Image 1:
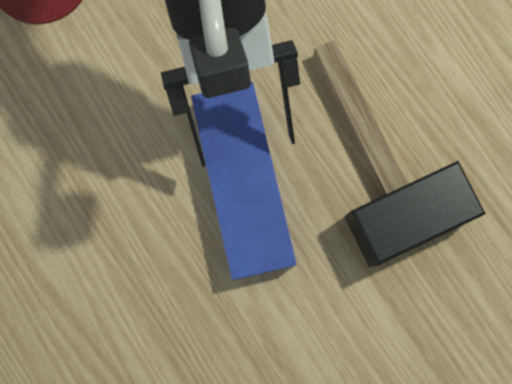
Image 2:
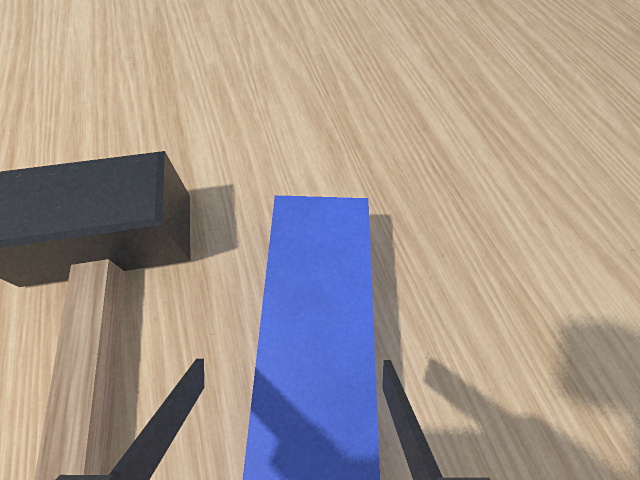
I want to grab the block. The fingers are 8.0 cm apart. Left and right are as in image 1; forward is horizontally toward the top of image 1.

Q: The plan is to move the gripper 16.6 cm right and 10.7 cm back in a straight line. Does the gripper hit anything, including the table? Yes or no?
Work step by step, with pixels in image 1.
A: Path of the gripper's tip: (247, 150) to (434, 270)
Height above the table: 5.1 cm to 5.1 cm
After 9.4 cm, a finger hits the mallet at (383, 199).
Answer: Yes
